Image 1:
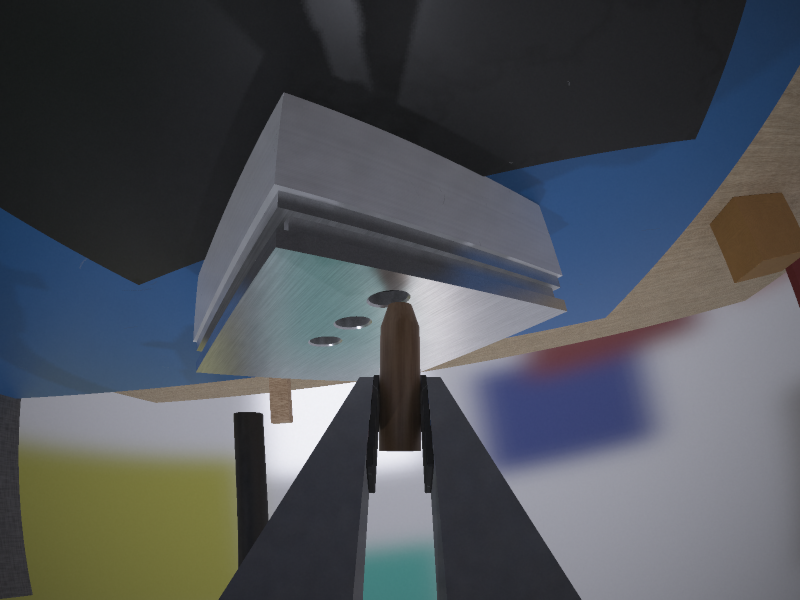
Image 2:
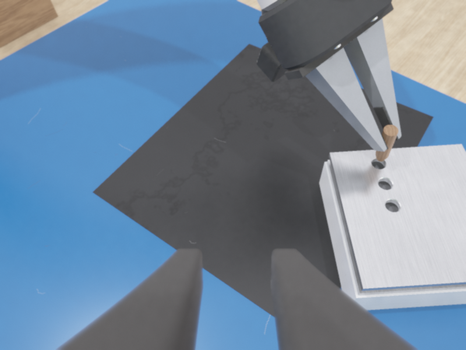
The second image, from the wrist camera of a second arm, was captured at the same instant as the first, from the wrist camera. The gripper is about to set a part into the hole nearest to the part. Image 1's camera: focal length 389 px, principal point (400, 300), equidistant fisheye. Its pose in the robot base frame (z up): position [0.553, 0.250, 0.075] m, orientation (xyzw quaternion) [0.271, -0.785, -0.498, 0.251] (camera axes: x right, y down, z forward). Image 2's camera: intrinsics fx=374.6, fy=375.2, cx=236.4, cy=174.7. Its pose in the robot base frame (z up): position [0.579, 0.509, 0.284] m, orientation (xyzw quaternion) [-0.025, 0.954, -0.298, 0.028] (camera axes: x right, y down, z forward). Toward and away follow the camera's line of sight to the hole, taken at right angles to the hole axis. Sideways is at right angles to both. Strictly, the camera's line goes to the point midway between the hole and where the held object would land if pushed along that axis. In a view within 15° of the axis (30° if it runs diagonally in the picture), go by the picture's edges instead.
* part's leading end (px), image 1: (400, 306)
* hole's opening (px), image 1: (388, 299)
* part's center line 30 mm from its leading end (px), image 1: (400, 419)
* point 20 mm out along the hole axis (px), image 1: (397, 370)
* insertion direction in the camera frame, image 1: [-0.12, -0.92, 0.38]
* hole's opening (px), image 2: (378, 163)
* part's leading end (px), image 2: (380, 158)
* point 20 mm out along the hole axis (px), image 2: (385, 147)
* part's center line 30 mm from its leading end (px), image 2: (388, 136)
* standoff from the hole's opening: 3.0 mm
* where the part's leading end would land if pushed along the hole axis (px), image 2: (379, 160)
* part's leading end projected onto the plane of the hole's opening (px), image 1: (398, 296)
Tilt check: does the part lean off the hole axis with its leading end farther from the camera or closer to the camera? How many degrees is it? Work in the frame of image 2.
farther, 7 deg
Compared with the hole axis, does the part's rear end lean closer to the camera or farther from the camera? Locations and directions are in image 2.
closer
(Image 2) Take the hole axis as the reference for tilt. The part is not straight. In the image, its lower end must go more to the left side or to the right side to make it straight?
left
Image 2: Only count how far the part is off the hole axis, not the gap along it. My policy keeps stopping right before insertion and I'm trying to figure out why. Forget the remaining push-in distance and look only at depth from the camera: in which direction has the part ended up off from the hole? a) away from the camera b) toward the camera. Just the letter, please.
a
